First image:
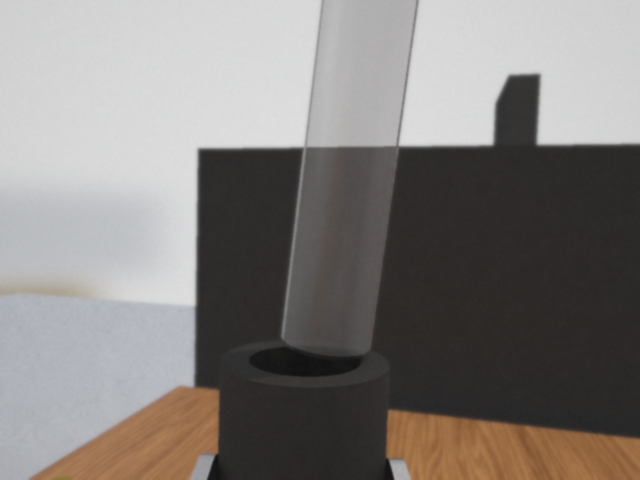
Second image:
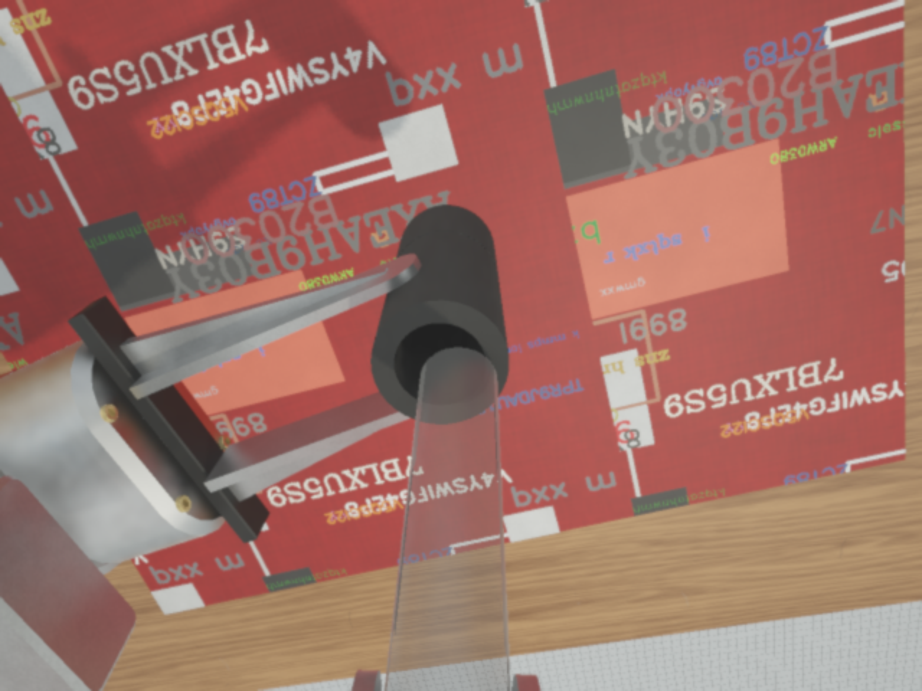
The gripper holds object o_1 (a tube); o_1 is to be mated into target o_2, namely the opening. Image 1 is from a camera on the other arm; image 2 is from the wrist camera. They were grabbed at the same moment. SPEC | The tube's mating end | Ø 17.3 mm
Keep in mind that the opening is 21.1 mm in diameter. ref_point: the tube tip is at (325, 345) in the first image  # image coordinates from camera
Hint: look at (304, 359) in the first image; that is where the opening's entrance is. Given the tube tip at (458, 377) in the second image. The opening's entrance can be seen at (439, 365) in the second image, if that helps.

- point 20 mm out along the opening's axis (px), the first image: (307, 254)
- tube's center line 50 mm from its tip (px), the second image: (452, 545)
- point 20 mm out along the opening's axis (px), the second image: (437, 409)
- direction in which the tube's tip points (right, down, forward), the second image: [0.03, -0.55, 0.84]
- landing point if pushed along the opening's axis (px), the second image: (458, 373)
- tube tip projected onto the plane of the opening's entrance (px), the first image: (324, 356)
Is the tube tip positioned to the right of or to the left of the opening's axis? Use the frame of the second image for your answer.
right
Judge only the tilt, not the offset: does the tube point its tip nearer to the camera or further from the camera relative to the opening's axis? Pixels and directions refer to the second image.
nearer
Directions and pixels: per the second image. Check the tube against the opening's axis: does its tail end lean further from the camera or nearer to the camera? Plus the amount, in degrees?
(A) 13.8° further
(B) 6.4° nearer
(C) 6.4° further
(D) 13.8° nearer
C
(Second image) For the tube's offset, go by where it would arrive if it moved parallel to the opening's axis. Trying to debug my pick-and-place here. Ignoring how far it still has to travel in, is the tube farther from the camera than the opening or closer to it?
Farther
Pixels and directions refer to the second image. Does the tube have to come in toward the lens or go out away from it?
in
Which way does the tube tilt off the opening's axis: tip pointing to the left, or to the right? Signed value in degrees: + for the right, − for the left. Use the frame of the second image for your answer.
0.6
